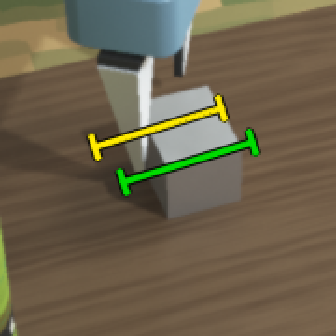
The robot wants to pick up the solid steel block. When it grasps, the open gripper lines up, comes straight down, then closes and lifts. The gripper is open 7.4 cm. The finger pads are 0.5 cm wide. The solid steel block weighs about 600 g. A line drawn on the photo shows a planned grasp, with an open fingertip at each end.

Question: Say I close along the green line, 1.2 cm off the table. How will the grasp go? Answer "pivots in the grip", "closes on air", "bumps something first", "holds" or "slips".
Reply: holds
